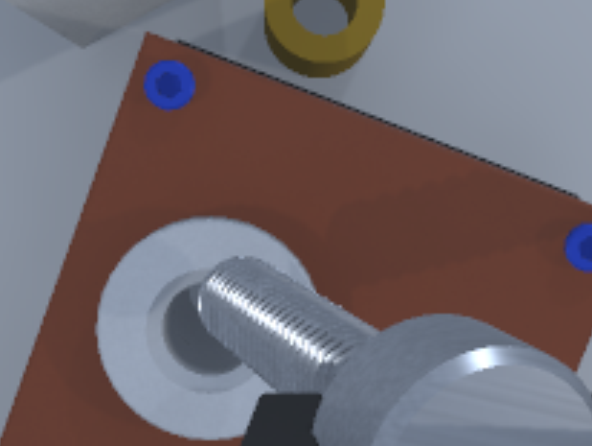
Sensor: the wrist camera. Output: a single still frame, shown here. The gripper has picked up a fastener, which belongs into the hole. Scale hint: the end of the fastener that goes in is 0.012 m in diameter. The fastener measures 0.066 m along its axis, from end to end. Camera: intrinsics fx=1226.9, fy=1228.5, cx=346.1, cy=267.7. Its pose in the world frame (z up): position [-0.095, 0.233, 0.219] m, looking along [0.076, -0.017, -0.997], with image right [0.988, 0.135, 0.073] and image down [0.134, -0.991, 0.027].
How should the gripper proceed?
Swing the fastener's rear end 21° left and 4° up in the image, pivoting on its tip. Move the fastener 5 mm left and 6 mm down in the image. Then guide it straight in.
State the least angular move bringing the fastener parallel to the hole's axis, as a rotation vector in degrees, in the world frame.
[-1, -21, -3]
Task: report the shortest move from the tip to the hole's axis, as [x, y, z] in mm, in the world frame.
[-3.8, -6.1, -0.9]
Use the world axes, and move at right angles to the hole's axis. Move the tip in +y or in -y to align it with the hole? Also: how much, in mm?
-y, 6 mm
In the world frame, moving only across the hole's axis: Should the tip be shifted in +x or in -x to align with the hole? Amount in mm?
-x, 4 mm
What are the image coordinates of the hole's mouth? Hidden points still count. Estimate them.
x=209, y=331
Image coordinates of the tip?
x=240, y=299
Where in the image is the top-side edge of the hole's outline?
x=208, y=283
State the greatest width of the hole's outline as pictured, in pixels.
97 px
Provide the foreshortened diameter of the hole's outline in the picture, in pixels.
95 px
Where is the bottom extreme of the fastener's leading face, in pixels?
x=239, y=342
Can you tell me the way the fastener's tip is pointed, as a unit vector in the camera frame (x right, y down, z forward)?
[-0.39, -0.20, 0.90]
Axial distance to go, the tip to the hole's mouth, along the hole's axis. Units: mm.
Hard to tell when looking along the axis: about 0 to 17 mm. A side view would help.
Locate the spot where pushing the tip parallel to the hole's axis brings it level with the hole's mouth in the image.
x=242, y=290
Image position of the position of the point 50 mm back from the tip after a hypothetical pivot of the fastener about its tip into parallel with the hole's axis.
x=207, y=394
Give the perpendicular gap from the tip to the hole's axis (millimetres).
7 mm
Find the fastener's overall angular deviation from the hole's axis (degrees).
22°
